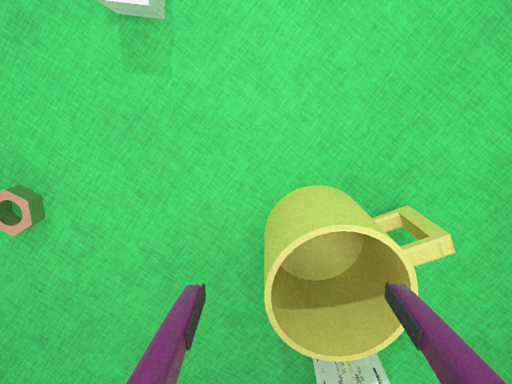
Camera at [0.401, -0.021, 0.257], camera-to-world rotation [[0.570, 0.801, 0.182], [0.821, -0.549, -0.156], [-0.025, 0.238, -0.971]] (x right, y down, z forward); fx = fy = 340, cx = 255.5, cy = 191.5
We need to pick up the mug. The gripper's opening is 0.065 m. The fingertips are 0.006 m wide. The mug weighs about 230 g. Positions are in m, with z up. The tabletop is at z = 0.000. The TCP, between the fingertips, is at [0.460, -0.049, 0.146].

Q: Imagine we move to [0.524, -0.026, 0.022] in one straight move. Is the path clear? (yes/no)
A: no

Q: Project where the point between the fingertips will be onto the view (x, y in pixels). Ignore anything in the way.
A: [352, 252]

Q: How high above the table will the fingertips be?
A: 0.022 m
